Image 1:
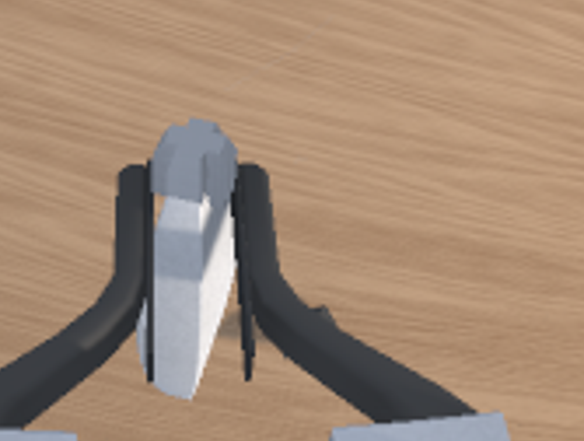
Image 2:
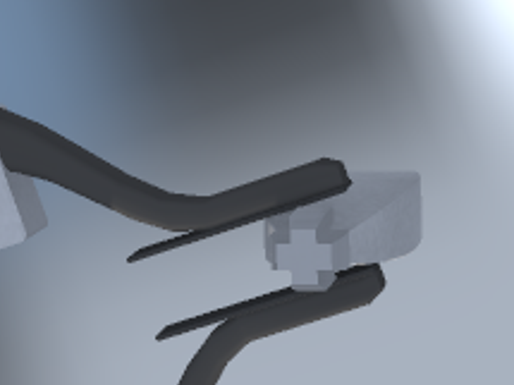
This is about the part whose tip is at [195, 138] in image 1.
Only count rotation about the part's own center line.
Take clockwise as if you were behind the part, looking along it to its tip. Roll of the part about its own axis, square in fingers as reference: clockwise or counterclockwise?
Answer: Counterclockwise
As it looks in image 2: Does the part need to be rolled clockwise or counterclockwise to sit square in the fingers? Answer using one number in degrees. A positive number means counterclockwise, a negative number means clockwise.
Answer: +18
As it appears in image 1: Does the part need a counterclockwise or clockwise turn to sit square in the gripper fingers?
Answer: Counterclockwise
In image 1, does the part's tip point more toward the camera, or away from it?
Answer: Toward
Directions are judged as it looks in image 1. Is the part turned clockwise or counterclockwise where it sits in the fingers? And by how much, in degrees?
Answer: 18° clockwise
